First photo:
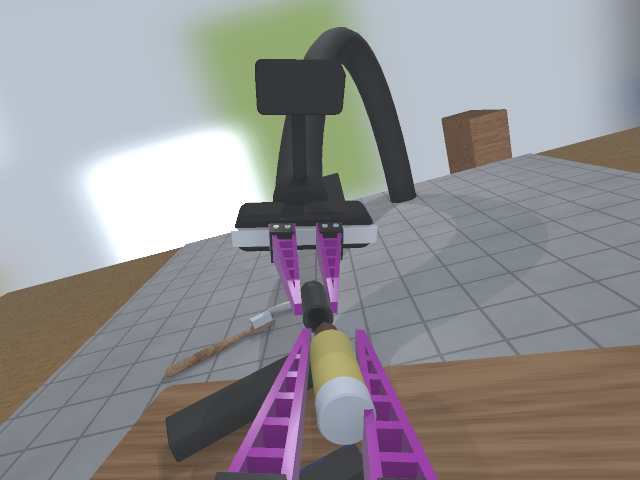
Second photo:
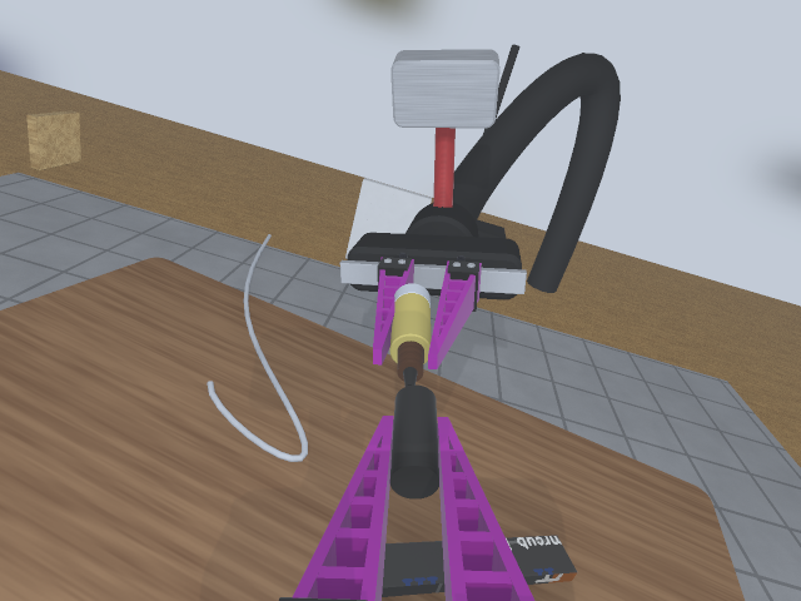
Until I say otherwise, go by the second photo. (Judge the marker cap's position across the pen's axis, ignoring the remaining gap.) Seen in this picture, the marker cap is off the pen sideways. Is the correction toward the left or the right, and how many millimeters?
Toward the left, 2.2 mm
